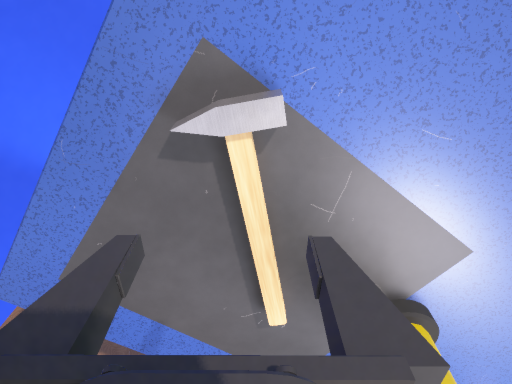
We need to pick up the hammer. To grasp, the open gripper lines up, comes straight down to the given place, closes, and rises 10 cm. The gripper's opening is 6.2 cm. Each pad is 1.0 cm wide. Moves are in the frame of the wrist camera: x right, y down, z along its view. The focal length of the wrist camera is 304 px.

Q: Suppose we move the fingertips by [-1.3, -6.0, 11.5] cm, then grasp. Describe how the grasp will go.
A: It's held firmly, and lifts cleanly.
